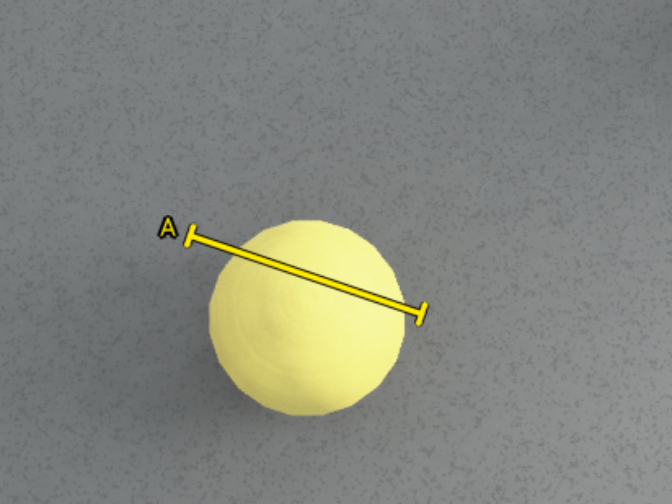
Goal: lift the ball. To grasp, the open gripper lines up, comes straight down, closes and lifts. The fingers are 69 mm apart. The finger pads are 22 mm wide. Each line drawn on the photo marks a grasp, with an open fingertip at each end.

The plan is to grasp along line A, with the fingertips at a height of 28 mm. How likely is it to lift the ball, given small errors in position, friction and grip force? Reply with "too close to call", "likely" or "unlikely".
likely
